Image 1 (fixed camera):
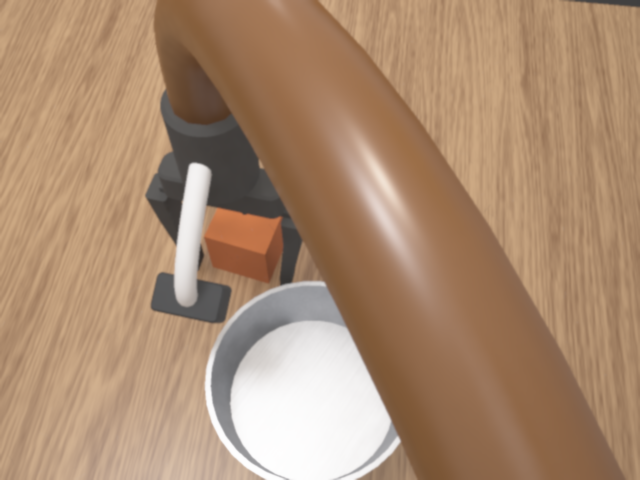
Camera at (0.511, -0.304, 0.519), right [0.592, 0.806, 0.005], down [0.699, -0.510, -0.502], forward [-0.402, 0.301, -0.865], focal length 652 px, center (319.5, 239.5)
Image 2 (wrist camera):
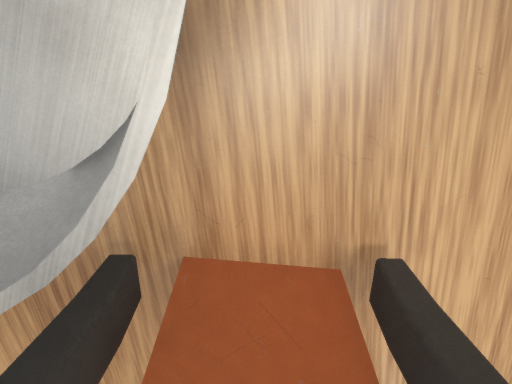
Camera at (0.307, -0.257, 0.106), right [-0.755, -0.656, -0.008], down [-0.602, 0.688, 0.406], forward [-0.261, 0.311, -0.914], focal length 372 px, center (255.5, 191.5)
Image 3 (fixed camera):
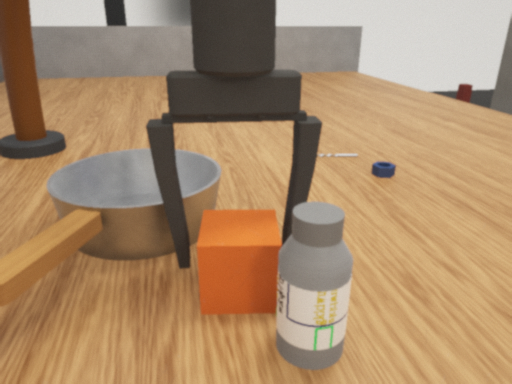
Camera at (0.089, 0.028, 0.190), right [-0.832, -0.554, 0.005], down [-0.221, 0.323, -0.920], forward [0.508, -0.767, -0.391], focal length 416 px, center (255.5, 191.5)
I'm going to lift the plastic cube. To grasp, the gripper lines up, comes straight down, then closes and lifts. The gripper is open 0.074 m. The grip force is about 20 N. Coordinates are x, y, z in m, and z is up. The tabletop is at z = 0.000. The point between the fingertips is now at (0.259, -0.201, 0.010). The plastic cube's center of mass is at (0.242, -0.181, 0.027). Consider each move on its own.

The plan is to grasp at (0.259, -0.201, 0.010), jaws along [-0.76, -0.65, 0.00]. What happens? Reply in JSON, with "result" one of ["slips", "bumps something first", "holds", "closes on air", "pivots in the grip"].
{"result": "holds"}

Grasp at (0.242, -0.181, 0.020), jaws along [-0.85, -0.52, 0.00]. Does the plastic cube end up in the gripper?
Yes

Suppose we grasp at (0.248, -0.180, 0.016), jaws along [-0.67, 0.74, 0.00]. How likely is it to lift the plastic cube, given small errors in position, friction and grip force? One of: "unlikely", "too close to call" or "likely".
likely

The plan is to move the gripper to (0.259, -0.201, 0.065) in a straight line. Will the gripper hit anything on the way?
No

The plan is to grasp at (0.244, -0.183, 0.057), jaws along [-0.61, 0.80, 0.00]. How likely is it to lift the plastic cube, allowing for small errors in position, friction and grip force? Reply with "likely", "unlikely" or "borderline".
unlikely

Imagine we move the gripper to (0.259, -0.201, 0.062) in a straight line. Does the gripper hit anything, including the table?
No.

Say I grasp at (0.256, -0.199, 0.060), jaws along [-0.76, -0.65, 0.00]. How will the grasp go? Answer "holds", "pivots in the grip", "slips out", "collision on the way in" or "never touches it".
never touches it

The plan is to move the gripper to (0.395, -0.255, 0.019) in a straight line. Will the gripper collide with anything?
Yes

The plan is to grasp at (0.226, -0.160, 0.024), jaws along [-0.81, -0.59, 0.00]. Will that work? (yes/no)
yes

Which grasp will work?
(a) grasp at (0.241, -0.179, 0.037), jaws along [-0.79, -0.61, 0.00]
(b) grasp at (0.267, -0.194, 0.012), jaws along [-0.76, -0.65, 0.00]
(a)
